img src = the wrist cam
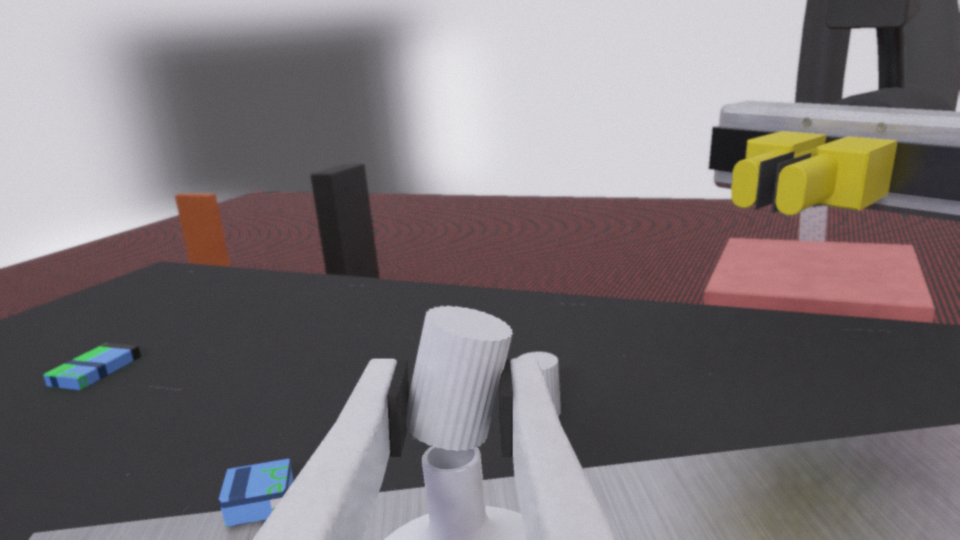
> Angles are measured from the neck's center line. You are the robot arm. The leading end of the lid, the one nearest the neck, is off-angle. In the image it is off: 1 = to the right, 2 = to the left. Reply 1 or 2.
2
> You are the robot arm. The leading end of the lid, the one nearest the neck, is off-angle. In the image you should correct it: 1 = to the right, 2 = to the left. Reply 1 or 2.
1
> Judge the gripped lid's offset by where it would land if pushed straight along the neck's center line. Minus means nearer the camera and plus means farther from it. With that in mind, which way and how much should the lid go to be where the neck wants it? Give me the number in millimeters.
+3.9 mm
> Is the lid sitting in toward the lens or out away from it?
in
